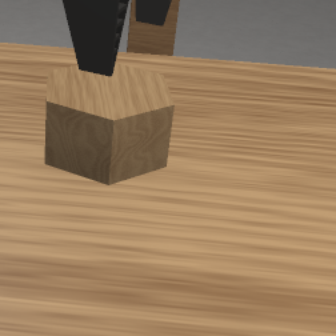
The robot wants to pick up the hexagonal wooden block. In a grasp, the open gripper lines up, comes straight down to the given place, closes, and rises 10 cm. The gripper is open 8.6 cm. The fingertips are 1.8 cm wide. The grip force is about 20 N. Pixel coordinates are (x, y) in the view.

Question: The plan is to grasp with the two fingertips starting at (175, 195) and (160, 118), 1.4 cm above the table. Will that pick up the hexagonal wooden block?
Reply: No.
